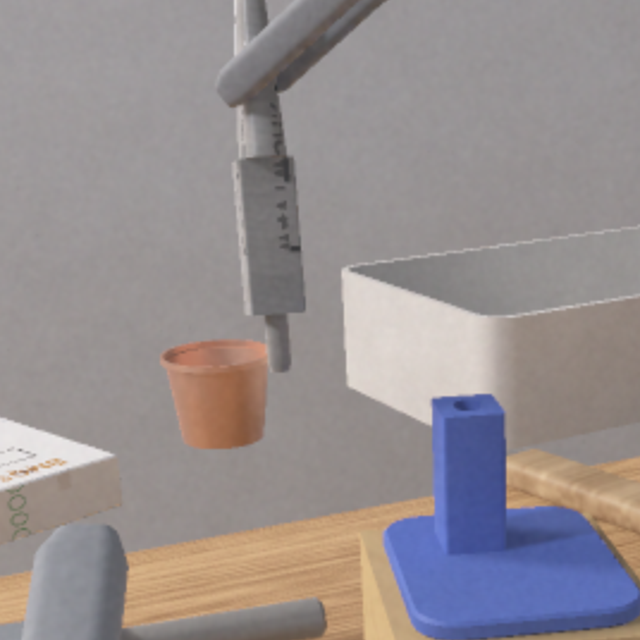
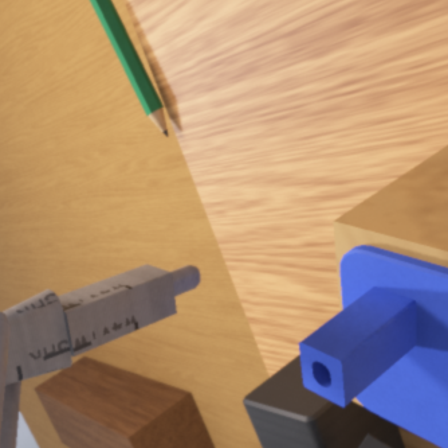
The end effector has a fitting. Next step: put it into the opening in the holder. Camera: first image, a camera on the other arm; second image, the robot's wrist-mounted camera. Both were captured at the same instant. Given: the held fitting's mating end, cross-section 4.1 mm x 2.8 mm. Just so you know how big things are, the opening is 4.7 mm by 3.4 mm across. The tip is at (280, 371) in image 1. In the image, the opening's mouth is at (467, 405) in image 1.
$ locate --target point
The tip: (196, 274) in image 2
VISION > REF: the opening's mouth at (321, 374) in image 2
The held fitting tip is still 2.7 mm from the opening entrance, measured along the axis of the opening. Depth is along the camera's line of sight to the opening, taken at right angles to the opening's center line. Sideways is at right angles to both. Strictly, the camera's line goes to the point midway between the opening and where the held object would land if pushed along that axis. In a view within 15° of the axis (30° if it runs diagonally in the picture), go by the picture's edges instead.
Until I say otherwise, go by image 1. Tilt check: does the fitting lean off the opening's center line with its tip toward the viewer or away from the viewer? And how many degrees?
toward, 10.7°
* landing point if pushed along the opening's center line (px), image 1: (281, 392)
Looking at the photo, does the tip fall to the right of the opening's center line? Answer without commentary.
no
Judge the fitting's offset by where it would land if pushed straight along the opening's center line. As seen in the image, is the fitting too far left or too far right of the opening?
Too far left
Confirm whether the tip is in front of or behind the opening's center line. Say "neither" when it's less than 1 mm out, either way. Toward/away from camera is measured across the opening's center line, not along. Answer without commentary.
behind
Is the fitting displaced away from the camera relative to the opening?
Yes
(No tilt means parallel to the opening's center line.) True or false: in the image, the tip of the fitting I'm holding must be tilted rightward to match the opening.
False
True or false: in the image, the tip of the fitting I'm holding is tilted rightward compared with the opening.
True
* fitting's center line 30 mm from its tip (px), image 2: (29, 339)
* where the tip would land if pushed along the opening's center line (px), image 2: (208, 267)
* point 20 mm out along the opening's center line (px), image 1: (465, 236)
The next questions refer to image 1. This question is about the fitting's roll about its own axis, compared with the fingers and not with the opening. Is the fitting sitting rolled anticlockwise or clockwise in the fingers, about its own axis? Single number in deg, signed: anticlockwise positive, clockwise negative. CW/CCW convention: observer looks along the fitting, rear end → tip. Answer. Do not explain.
+31.4
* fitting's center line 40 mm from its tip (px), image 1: (252, 32)
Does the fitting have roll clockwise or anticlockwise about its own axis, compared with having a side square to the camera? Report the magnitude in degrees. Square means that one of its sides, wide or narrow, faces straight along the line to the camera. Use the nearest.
Unclear from this view: probably between 1.0° anticlockwise and 36.0° anticlockwise. I'd look again from closer, or from another side.
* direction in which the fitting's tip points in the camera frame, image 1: [0.06, 0.98, 0.21]
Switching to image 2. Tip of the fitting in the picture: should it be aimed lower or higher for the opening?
higher
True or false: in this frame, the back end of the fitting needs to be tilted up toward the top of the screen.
False
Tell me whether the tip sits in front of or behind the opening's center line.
behind
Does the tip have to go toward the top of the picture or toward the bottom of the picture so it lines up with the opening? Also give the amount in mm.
down, 23 mm
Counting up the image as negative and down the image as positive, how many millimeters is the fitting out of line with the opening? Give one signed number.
-23 mm
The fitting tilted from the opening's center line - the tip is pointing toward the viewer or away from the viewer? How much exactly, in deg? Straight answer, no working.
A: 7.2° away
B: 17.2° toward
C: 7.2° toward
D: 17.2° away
A
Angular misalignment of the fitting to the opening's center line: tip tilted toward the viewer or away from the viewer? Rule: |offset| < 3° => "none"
away
